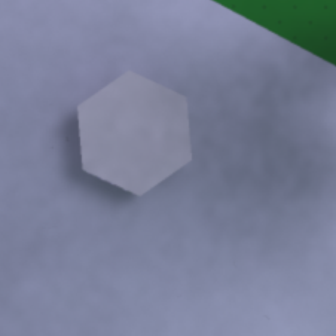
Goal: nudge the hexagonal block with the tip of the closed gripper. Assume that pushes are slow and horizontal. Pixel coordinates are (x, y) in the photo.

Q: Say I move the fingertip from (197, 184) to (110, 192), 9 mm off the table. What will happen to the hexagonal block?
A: It slides, and turns clockwise by about 25° (seen from above).
